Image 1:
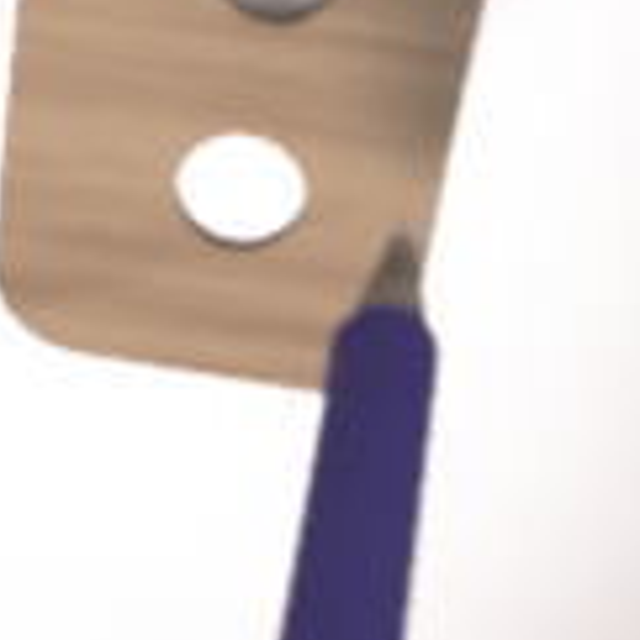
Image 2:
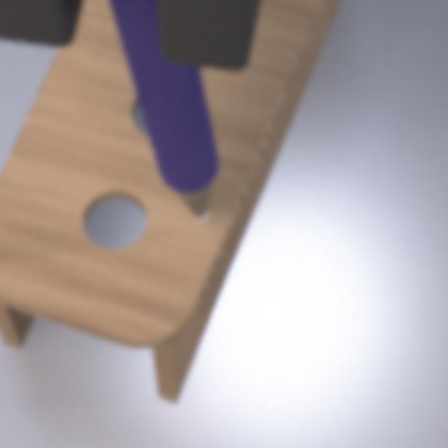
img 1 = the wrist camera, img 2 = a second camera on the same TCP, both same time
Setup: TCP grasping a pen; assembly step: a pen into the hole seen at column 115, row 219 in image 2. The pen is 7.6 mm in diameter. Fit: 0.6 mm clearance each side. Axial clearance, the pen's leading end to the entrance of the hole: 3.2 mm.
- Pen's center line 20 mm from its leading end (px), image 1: (383, 370)
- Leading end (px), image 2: (203, 222)
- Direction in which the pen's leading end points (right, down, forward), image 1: [0.09, -0.68, 0.73]
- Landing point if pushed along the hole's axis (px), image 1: (407, 196)
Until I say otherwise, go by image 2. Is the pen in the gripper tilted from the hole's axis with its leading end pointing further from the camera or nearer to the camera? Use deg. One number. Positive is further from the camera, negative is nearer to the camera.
2
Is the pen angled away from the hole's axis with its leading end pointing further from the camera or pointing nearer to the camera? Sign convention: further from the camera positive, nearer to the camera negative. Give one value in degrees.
2
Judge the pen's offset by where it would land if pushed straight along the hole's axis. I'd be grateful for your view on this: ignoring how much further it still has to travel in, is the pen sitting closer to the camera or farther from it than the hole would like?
closer
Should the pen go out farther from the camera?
Yes
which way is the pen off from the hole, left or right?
right
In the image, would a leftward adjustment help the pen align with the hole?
Yes
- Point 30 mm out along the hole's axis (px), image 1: (213, 407)
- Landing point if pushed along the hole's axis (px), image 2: (203, 233)
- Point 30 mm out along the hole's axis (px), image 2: (97, 108)
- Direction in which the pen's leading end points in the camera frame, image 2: [0.18, 0.28, 0.94]
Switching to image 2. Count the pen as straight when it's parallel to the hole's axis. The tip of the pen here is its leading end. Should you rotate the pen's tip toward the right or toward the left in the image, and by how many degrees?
Toward the left, 5°
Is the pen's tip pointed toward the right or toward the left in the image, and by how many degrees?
Toward the right, 5°
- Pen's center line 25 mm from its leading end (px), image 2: (182, 138)
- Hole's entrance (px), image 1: (240, 195)
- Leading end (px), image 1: (407, 216)
